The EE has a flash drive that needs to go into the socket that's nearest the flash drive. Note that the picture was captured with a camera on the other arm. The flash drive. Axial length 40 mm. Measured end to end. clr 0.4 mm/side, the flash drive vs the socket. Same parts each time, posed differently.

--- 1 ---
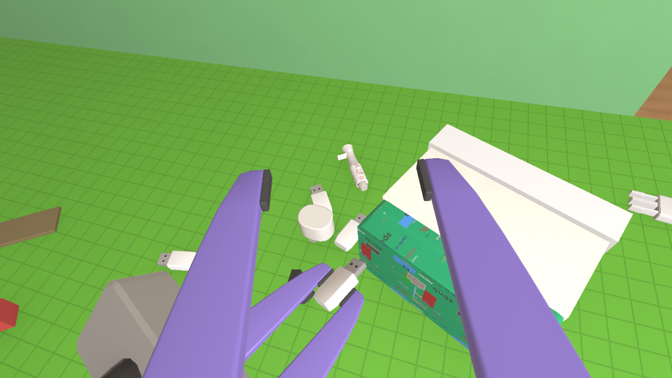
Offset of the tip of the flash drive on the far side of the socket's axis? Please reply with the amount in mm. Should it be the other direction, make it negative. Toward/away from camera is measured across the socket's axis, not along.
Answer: 4.3
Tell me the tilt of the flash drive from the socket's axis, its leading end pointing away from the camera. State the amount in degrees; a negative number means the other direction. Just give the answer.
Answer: 0

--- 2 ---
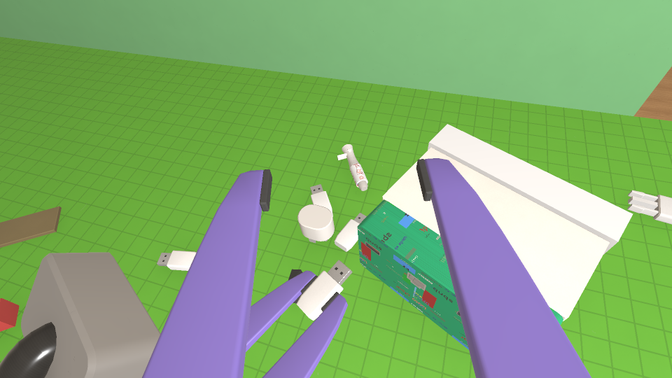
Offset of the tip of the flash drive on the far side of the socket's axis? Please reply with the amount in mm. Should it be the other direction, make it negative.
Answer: -5.4
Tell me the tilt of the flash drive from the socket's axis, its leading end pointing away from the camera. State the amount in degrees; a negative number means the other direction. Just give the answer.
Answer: -13

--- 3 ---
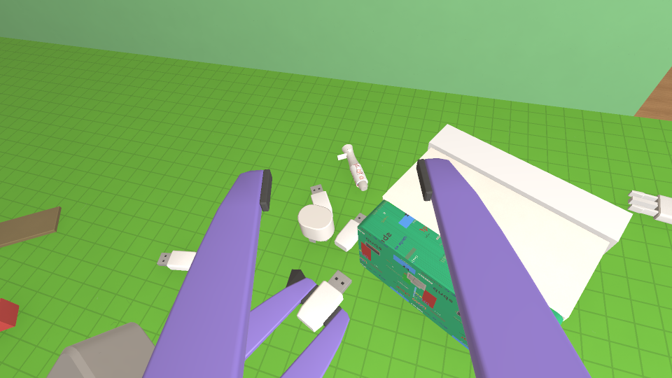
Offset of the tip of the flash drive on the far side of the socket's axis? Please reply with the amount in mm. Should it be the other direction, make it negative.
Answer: -1.6
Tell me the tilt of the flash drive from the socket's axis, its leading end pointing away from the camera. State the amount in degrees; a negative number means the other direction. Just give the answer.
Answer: 1

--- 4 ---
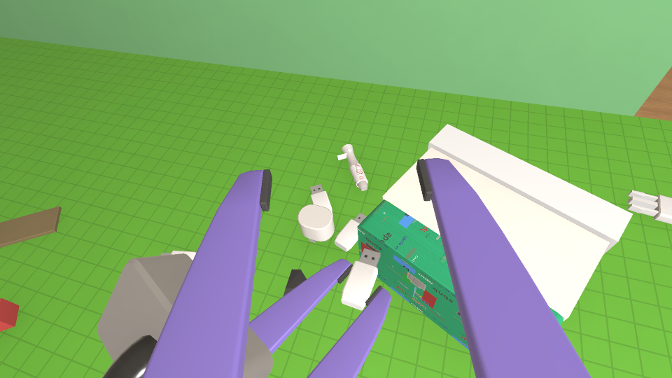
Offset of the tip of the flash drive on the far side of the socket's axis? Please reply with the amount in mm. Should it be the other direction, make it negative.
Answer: -3.7
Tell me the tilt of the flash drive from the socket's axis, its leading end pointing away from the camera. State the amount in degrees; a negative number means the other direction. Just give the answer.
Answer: 7

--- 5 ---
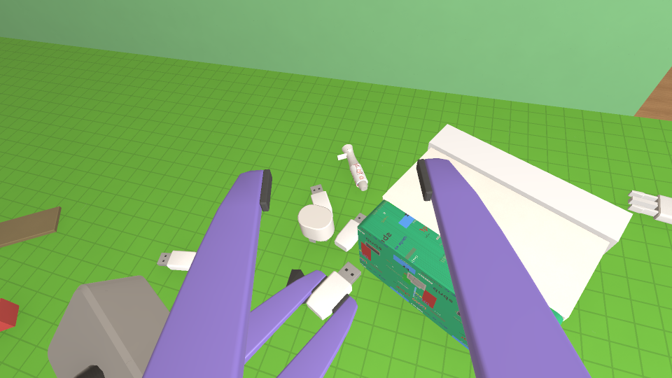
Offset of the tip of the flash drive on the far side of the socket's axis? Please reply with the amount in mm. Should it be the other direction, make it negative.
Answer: 0.0
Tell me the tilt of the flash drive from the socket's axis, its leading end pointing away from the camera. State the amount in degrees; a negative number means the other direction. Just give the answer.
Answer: 0

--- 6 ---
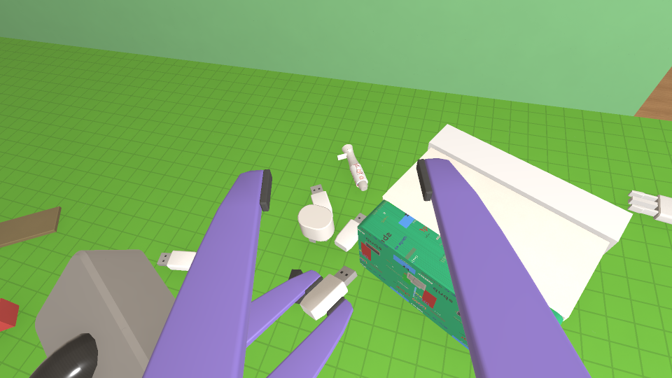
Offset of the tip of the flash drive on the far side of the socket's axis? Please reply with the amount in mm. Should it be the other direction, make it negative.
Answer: -2.0
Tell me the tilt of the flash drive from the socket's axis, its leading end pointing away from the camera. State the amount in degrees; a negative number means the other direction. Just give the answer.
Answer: 4

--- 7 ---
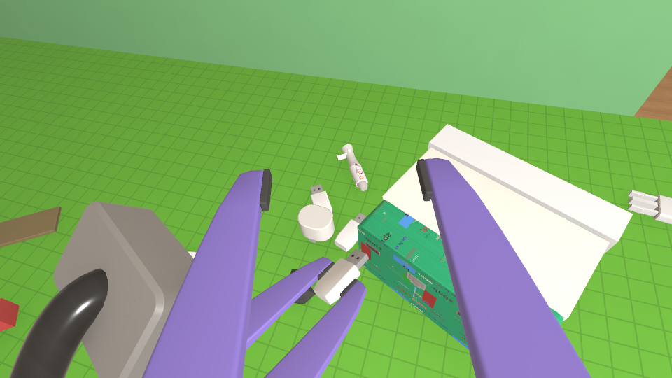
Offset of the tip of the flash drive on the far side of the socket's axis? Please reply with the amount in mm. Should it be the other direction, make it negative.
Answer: -8.6
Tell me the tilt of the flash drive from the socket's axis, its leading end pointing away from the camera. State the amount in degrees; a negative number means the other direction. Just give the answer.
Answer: 1
